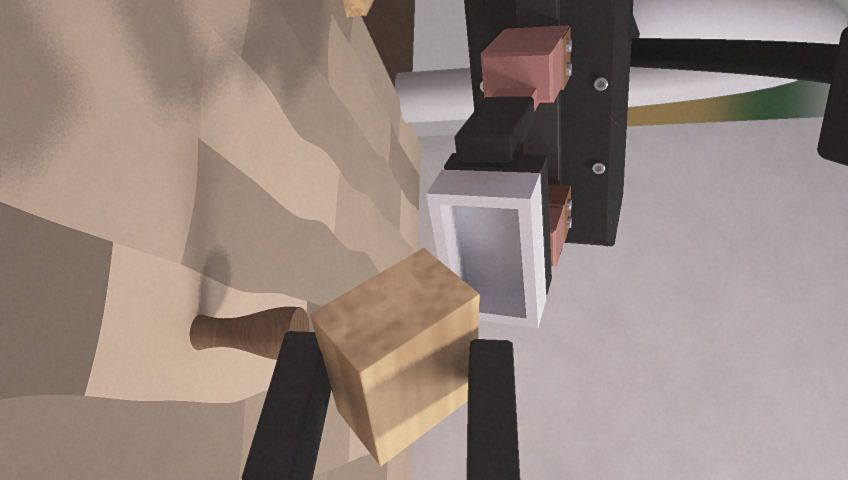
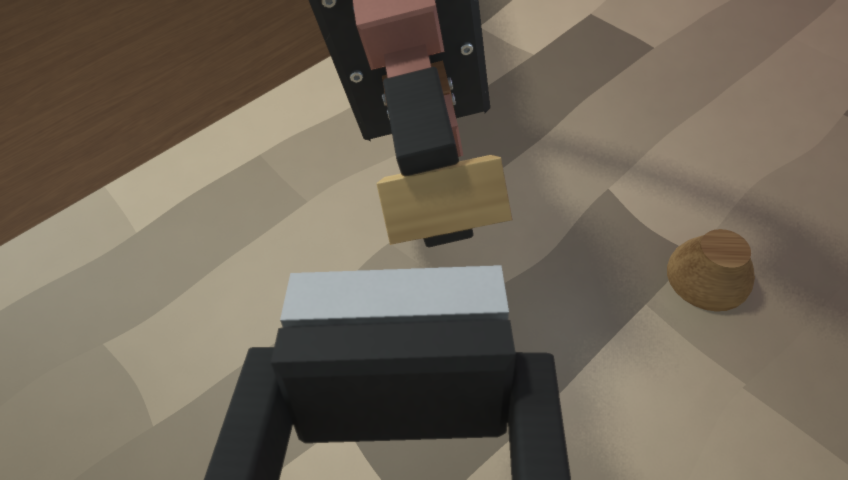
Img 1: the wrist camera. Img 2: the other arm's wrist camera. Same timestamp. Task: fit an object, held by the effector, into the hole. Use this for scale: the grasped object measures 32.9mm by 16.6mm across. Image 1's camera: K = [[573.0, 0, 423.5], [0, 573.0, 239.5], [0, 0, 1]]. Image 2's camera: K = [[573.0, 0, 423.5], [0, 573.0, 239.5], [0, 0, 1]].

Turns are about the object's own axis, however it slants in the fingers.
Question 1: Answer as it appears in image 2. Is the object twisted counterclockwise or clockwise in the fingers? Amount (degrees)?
Clockwise, 3 degrees

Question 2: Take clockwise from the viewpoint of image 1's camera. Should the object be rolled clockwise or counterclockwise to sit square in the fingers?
Clockwise
